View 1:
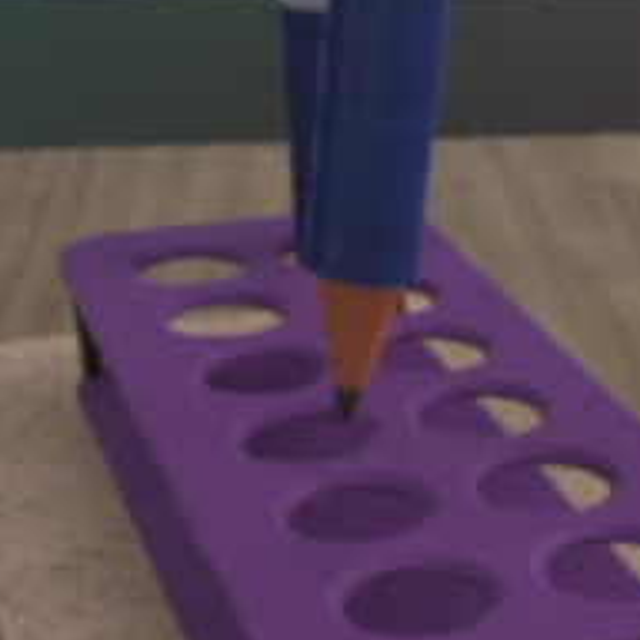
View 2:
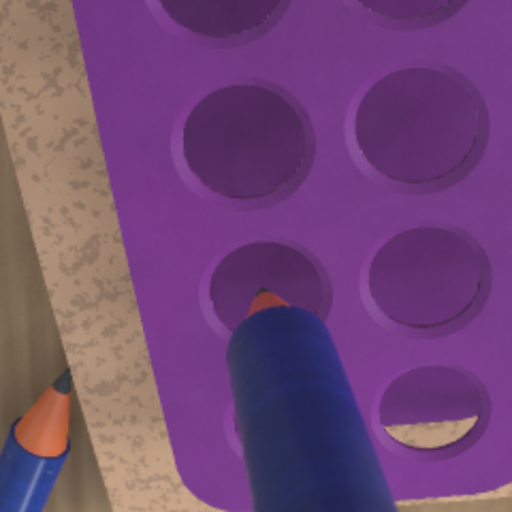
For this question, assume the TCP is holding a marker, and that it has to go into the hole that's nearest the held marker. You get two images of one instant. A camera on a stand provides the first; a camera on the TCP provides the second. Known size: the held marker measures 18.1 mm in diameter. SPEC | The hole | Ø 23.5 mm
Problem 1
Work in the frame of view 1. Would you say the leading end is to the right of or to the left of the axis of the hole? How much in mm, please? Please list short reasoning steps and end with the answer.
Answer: Leading end at (345, 420), hole at (356, 505)
Gap along the axis ≈ 12.1 mm
Pushed straight in, it lands at (349, 487)
Its miss has a component of 6.3 px to the left
Scale that way ≈ 6.03 px/mm
Offset = 6.3 / 6.03 = 1.0 mm
=> 1.0 mm left

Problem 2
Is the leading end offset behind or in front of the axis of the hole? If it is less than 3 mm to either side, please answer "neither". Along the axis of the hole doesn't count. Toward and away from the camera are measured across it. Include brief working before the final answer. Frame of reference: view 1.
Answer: View 1: leading end at (345, 420), hole at (356, 505)
View 2: leading end at (262, 291), hole at (265, 296)
Let g be the gap along the axis, d the offset away from view 1's camera, and s the offset to the right in view 1
s ≈ -1.0 mm
In view 1 it looks 14.1 mm out along the axis: 0.9 g + 0.43 d = 14.1
In view 2 it looks -0.9 mm out along the axis: 0.46 g - 0.89 d + 0.05 s = -0.9
Solving: g = 12.2 mm, d = 7.3 mm
=> behind

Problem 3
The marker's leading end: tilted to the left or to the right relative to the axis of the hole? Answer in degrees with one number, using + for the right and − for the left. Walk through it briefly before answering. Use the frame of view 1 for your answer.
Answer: Leading end at (345, 420)
50 mm back along its center line: (377, 107)
If it were straight, that would be at (327, 108)
The difference has a component of 49.8 px to the right
At about 6.66 px/mm, that's 49.8 / 6.66 = 7.5 mm
Its back end leans asin(7.5 / 50) = 9° that way, so its leading end points to the left
=> -9

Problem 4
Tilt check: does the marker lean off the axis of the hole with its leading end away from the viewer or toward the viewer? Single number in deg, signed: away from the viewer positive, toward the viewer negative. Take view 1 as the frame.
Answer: -3
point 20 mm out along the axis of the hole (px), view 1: (350, 391)
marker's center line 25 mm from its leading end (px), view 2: (280, 354)
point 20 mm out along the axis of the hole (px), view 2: (261, 345)
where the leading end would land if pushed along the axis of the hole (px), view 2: (264, 264)

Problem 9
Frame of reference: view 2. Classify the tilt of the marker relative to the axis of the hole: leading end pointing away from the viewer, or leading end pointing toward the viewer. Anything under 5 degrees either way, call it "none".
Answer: none

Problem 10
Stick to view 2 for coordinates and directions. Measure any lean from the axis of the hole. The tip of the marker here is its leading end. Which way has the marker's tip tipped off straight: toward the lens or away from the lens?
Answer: Away from the lens, by 2°.
